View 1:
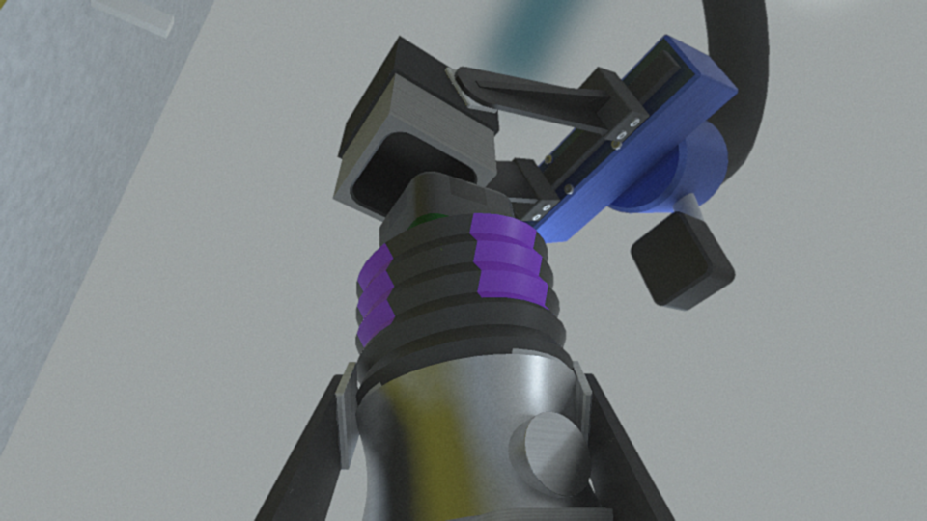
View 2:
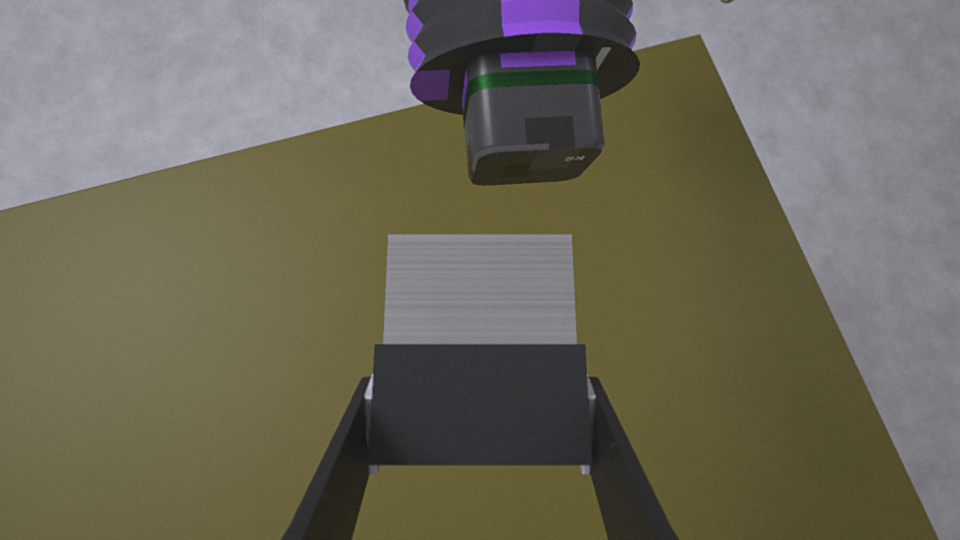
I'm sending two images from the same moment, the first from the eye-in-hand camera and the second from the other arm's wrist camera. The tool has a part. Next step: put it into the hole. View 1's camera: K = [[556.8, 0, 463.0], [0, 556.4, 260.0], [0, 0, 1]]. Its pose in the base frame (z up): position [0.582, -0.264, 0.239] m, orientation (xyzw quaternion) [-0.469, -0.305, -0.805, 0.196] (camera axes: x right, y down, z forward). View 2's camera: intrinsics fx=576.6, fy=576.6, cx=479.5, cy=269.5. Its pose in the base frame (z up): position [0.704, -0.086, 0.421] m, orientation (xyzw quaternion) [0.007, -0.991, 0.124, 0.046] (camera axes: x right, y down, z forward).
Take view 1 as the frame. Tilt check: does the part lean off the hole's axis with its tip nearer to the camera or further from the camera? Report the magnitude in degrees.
9 degrees nearer
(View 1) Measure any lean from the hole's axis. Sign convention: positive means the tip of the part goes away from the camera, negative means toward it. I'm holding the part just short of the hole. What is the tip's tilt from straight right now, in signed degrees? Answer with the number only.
-9
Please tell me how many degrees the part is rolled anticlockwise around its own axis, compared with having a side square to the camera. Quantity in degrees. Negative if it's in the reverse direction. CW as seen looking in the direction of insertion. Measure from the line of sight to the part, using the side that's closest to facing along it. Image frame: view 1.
-32
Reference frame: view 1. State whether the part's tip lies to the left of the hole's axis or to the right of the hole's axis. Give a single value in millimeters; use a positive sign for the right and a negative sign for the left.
10
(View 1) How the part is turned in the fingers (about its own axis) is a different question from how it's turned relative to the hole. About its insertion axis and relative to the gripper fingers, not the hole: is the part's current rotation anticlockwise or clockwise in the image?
clockwise
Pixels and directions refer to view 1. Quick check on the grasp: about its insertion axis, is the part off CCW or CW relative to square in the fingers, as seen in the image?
CW
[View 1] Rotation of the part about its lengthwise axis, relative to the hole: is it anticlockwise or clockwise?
anticlockwise
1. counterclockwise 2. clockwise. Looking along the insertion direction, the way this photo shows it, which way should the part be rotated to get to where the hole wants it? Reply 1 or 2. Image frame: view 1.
2
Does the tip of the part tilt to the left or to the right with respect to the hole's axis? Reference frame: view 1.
left
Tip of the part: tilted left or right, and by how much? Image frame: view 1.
Left by 6°
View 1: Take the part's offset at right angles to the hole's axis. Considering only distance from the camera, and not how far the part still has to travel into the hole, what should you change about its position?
Move it farther from the camera
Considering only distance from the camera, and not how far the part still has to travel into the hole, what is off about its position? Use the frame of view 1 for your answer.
It is too close to the camera
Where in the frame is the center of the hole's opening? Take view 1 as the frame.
(413, 186)
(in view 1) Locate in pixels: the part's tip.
(444, 214)
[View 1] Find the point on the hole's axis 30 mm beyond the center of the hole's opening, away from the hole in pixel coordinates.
(406, 252)
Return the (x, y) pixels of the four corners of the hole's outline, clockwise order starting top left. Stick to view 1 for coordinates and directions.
(393, 126), (483, 176), (429, 236), (345, 196)
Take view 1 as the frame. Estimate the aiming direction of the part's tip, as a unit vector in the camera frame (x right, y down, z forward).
[-0.10, -0.83, 0.55]
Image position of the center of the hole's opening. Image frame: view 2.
(480, 261)
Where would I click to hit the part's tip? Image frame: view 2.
(532, 168)
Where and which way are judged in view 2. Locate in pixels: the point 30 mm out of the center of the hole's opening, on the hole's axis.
(480, 150)
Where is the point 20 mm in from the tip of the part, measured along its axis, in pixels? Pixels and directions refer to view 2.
(525, 91)
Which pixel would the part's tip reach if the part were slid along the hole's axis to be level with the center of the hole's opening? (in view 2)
(535, 256)
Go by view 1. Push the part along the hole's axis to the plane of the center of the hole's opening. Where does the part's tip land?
(445, 165)
